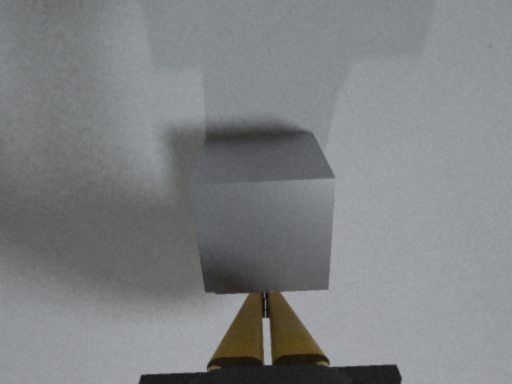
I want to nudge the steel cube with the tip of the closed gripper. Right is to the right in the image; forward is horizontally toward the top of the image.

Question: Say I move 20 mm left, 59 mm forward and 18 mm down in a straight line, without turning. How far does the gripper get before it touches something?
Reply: About 15 mm
